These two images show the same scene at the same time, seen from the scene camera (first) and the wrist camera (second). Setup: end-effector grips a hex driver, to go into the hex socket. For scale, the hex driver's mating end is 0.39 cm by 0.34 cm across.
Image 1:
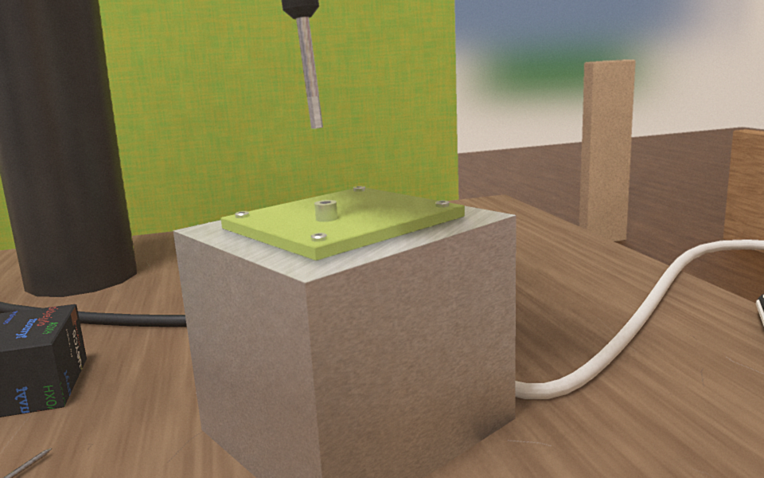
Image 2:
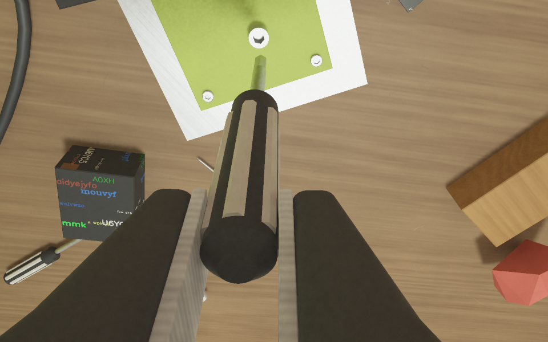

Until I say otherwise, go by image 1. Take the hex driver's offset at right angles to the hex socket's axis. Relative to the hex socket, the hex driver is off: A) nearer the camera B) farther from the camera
A
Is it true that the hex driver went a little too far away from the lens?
No
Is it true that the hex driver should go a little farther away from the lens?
Yes
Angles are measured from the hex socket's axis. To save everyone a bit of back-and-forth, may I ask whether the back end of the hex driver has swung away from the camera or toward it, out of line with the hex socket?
Away
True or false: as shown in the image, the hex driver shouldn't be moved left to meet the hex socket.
True
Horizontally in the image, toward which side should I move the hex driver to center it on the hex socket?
The right.
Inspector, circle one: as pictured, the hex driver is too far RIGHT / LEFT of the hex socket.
Left
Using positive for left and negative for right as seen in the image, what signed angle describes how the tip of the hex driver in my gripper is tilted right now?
-3.3°
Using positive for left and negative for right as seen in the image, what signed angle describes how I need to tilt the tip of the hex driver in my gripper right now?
3.3°
